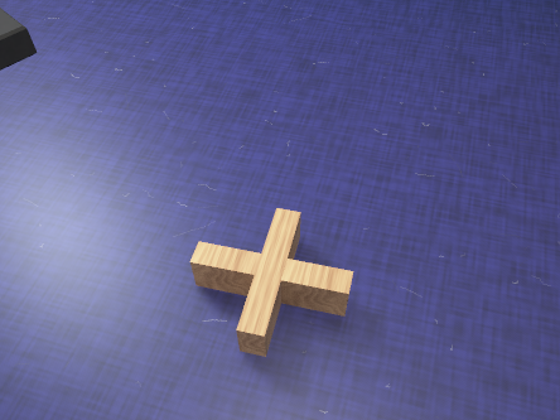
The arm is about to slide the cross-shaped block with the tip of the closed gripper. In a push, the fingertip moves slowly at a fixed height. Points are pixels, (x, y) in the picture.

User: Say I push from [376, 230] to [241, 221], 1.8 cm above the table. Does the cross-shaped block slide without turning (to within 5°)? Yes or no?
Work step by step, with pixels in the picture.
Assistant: In the picture, it goes mostly left.
The center of mass is at [271, 278]. Projected to the push's height, it's at [271, 272].
The push's line passes above the center of mass.
Pushing left, above the center of mass, turns it counterclockwise.
Answer: No
